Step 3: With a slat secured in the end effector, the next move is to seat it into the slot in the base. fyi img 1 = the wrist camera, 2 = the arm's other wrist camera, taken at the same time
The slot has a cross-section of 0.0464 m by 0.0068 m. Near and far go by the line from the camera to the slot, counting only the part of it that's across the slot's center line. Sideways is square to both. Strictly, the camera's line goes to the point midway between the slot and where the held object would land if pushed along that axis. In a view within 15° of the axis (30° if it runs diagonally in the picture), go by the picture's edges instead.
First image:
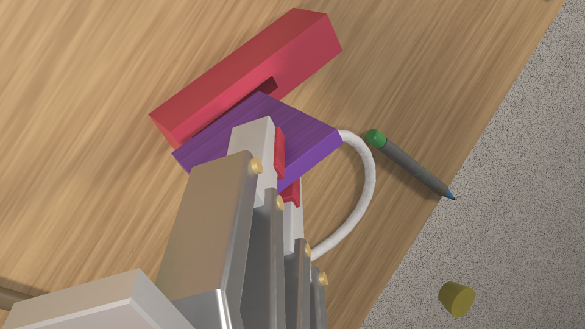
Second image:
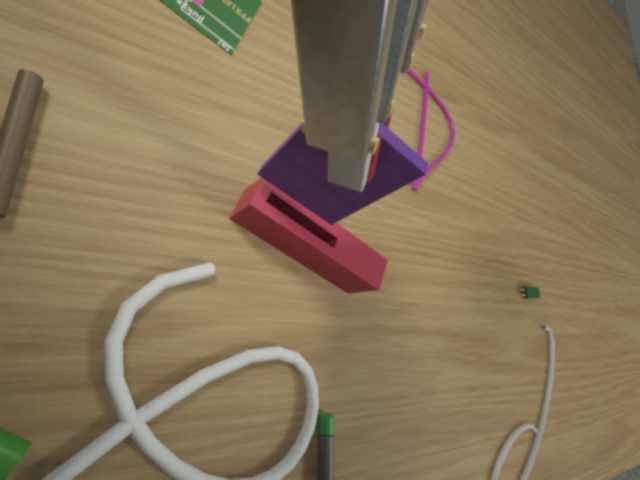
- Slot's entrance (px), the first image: (236, 111)
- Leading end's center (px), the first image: (219, 126)
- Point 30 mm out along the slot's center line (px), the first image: (269, 129)
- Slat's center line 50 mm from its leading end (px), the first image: (269, 163)
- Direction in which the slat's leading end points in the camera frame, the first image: [-0.46, -0.31, 0.83]
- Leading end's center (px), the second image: (297, 196)
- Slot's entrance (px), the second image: (303, 221)
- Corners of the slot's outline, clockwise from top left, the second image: (270, 191), (337, 238), (334, 248), (265, 201)
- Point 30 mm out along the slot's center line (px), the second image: (337, 205)
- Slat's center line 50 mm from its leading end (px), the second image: (360, 149)
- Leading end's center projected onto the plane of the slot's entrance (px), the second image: (288, 201)
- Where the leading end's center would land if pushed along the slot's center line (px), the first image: (210, 120)
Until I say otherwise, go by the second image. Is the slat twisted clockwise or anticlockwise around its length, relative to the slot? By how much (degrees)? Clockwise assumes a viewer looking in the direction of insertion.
Clockwise, 1 deg
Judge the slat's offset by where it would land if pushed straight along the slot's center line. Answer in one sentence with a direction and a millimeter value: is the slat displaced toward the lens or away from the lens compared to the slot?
It is displaced 3 mm toward the lens.
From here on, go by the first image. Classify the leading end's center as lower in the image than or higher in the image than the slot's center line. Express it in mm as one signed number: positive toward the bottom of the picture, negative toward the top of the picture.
10
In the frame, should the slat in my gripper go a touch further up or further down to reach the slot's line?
up
